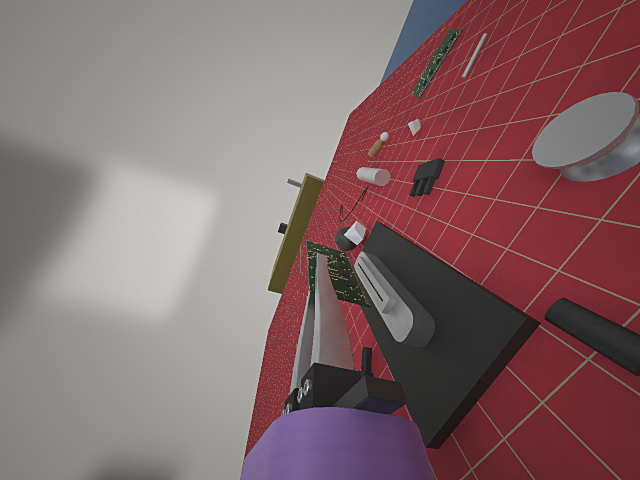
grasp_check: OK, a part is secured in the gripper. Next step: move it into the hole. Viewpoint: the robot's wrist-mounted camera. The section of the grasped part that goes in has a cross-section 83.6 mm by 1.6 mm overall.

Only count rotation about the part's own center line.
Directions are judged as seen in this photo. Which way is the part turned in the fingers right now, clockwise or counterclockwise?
counterclockwise
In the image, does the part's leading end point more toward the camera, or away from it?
away
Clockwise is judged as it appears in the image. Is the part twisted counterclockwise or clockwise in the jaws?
counterclockwise
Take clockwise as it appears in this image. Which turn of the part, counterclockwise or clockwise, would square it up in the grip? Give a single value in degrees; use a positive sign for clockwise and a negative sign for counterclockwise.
9
